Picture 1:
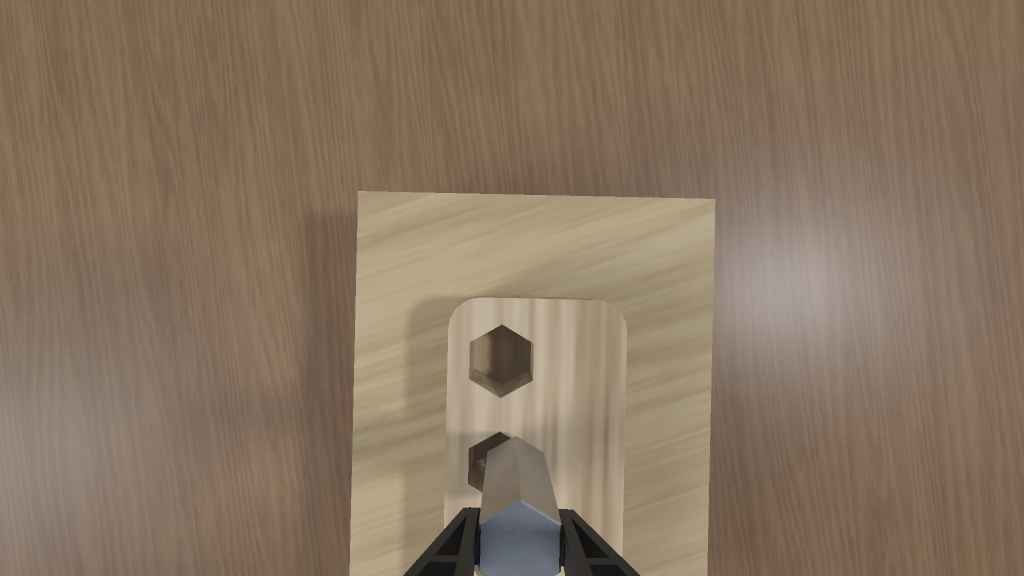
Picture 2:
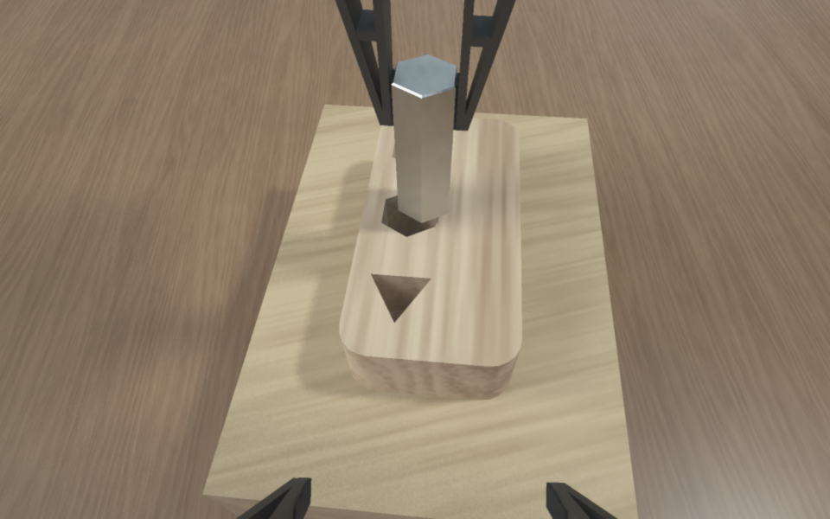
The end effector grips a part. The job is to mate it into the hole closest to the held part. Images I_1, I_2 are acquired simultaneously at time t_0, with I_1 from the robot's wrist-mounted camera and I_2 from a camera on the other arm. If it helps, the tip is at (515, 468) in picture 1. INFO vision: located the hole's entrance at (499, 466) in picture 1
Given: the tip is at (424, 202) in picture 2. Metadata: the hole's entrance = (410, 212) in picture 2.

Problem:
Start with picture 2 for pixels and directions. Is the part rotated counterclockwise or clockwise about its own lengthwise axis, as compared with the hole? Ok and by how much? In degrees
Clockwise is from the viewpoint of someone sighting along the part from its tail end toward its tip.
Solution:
0 degrees
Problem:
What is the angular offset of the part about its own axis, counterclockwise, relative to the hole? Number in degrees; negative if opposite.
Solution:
0
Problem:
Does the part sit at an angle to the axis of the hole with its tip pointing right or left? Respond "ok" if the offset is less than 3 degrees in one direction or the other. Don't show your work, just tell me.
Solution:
ok
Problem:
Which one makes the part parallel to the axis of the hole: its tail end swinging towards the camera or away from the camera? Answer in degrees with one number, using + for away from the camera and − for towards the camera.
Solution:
-1
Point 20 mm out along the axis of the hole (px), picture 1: (497, 491)
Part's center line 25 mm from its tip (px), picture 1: (517, 498)
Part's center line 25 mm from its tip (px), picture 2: (424, 149)
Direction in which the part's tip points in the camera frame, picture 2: [0.00, 0.59, 0.80]
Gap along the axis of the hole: 4.7 mm
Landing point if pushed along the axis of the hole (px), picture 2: (424, 210)
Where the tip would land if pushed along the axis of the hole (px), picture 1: (515, 463)
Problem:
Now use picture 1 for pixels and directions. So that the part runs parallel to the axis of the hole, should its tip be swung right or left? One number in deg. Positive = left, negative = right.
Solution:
-1
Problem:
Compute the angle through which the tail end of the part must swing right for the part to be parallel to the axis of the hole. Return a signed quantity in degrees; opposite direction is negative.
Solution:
-1
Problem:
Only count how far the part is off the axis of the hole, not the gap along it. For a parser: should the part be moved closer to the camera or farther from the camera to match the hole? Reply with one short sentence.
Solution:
It should be moved farther from the camera.
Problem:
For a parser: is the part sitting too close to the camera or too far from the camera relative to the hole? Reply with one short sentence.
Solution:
It is too close to the camera.
